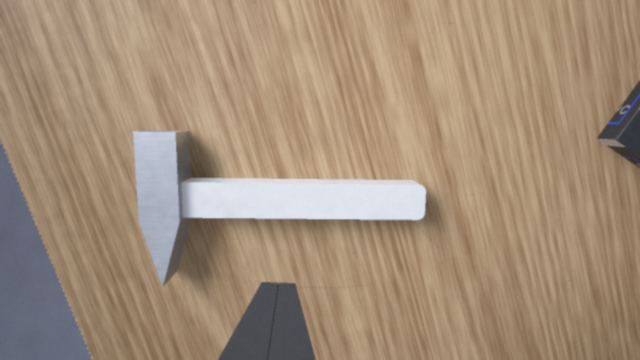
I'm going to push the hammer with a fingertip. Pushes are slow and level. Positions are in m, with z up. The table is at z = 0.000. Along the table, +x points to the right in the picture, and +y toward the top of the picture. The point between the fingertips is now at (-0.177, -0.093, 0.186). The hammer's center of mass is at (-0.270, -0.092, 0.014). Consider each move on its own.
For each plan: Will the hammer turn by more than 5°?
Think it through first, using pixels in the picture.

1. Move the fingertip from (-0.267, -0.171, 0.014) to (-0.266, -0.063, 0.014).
Center of mass: (178, 193)
Path: (187, 291) to (181, 155)
Looking along the push, its line passes 0.003 m right of the center of mass.
The fingertip meets that side 74° from head-on, so it slides along it, and the force ends up right of the center of mass.
That turns it counterclockwise.
Answer: Yes.

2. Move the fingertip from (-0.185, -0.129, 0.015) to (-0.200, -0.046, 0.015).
Center of mass: (178, 193)
Path: (291, 240) to (271, 131)
Looking along the push, its line passes 0.077 m right of the center of mass.
Pushing on the right turns it counterclockwise.
Answer: Yes.

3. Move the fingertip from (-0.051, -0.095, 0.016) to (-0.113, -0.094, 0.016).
Center of mass: (178, 193)
Path: (469, 196) to (387, 195)
The line of the push goes through the center of mass.
That leaves almost no lever to turn it.
Answer: No.
